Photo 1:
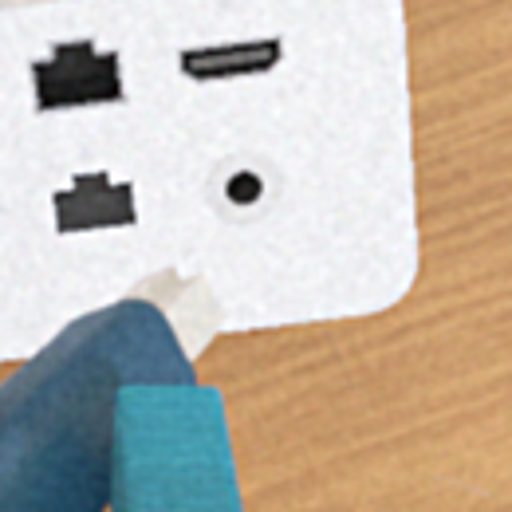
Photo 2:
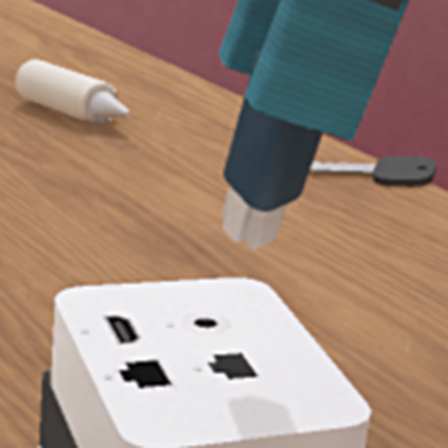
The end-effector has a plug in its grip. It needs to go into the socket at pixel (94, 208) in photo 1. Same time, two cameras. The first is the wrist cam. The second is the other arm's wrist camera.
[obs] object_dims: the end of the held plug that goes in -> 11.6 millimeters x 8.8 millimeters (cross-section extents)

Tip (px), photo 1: x=178, y=307
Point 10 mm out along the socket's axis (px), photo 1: x=98, y=234
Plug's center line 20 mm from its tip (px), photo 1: x=112, y=378
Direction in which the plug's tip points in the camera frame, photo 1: [0.48, -0.29, 0.83]
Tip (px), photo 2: x=248, y=227
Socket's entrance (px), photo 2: x=235, y=365
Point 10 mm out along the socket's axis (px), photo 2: x=239, y=325
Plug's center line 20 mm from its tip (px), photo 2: x=267, y=167
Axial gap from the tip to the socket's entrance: 30.0 mm
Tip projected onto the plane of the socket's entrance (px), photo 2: x=235, y=347
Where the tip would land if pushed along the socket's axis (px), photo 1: x=155, y=219
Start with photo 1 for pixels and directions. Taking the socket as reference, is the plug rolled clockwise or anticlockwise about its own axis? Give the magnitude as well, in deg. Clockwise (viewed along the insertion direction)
23° anticlockwise
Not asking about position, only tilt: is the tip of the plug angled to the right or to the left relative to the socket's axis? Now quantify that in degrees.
28° right
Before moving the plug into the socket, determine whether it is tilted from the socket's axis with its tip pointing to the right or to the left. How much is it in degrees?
28° right
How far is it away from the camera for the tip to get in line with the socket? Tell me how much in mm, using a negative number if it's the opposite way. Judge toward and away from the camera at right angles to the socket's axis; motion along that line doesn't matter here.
-3.6
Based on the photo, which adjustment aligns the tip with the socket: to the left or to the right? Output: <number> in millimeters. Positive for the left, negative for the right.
8.4
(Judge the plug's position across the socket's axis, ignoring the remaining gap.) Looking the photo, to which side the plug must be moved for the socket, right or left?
Left
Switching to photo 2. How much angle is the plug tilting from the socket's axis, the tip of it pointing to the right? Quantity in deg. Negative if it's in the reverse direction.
-8
